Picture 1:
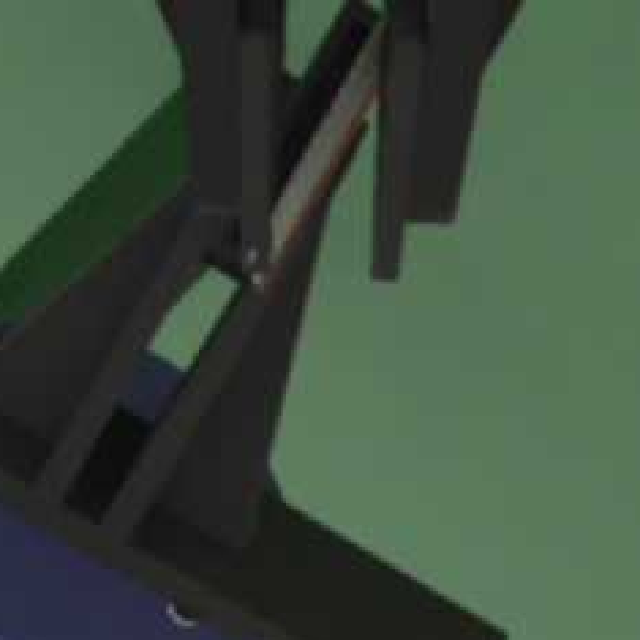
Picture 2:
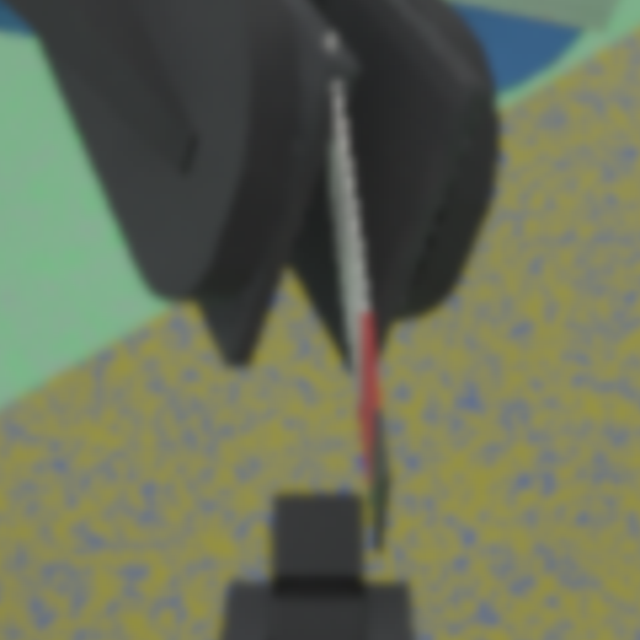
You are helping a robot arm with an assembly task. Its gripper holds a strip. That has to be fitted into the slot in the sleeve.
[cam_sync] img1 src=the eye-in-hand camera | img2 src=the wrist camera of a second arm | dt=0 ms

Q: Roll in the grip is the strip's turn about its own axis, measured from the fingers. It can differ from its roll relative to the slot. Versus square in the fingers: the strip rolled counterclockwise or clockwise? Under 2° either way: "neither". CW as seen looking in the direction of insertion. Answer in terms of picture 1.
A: Clockwise
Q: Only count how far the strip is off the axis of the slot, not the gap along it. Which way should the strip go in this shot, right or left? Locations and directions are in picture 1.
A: It should go left.
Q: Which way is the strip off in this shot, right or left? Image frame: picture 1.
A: It's off to the right.
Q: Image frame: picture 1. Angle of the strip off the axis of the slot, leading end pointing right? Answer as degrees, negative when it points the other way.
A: 6
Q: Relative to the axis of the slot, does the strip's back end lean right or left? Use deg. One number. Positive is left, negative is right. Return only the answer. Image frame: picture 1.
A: 6
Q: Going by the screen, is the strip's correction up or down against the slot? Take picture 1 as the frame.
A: The correction is up on the screen.
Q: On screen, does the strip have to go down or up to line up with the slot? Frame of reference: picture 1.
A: Up
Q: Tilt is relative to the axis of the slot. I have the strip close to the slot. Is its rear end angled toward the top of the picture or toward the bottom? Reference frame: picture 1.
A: Top
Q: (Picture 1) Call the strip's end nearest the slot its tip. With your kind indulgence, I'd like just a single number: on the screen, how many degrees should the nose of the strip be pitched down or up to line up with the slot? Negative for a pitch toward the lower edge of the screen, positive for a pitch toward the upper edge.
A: +3°
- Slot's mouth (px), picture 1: (303, 134)
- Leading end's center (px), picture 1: (317, 195)
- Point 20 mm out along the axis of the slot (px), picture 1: (328, 100)
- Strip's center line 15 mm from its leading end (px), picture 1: (318, 166)
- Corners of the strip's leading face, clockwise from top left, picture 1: (370, 95), (375, 98), (265, 293), (260, 291)
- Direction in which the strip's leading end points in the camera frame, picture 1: [0.02, -0.15, 0.99]
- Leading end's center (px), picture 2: (382, 520)
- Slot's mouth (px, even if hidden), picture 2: (322, 540)
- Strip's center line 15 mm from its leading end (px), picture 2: (354, 298)
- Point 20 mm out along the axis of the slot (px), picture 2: (325, 256)
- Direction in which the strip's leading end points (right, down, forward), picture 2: [0.12, 0.87, -0.48]
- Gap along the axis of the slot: 0.4 mm
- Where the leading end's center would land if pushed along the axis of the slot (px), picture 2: (382, 526)
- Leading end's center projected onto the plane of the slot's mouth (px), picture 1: (317, 195)
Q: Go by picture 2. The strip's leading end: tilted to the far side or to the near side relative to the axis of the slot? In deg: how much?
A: 0°
